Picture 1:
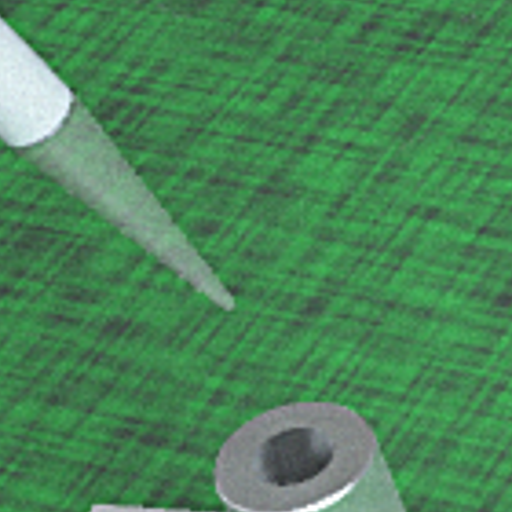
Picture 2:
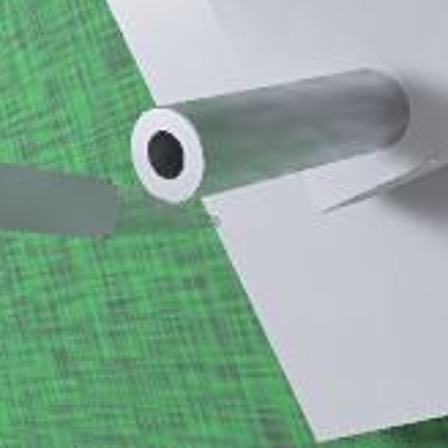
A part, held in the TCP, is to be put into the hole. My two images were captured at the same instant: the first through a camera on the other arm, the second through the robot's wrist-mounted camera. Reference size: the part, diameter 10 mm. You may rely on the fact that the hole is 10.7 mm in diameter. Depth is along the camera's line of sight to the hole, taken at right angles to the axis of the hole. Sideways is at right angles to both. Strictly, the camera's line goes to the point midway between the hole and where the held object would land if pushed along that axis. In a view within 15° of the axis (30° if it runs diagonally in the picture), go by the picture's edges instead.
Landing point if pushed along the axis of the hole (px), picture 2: (246, 213)
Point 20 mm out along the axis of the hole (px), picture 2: (95, 170)
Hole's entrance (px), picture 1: (293, 456)
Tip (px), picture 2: (216, 222)

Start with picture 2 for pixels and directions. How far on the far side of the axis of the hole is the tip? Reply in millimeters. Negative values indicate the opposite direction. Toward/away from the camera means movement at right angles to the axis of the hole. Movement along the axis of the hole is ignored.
-16.1
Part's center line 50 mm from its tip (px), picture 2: (40, 200)
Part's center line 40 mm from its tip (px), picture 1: (12, 91)

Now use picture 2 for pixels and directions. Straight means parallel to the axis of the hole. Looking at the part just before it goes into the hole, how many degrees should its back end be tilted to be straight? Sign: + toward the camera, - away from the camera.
-13.3°

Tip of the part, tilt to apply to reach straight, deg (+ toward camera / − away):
13.3°
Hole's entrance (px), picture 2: (165, 155)
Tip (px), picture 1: (229, 305)
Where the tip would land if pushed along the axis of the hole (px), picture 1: (251, 355)
